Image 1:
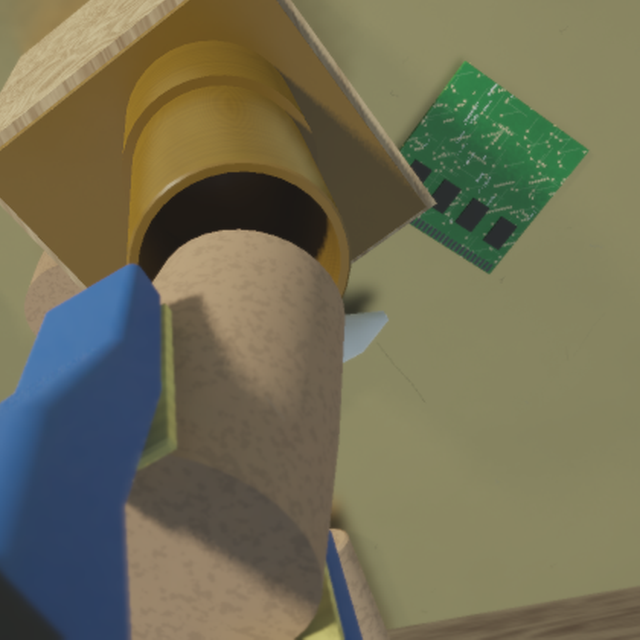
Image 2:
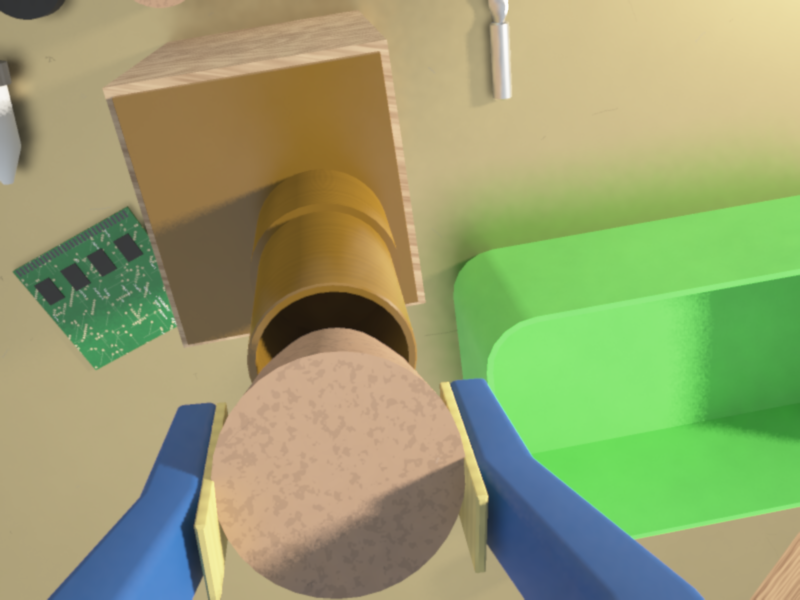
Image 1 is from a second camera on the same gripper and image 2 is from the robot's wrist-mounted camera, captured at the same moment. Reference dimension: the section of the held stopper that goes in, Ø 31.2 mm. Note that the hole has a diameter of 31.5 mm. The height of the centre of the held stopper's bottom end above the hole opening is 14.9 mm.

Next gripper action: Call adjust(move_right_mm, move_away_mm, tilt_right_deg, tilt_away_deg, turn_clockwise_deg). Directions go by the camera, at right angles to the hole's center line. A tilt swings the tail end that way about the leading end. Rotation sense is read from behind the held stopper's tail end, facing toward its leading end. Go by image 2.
adjust(0.0, 0.0, 0, 19, 0)
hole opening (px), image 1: (240, 268)
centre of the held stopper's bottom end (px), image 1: (249, 311)
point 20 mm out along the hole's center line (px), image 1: (252, 328)
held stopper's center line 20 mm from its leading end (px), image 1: (217, 407)
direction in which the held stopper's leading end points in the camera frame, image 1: [0.17, -0.56, 0.81]
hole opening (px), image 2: (333, 361)
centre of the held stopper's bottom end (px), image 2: (336, 400)
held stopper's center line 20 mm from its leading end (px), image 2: (338, 427)
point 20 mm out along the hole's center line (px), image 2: (337, 415)
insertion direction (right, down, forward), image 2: [-0.12, -0.42, 0.90]
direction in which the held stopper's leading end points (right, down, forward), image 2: [-0.10, -0.09, 0.99]
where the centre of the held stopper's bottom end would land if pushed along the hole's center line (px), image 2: (333, 361)
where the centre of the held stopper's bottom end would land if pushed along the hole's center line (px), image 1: (240, 268)
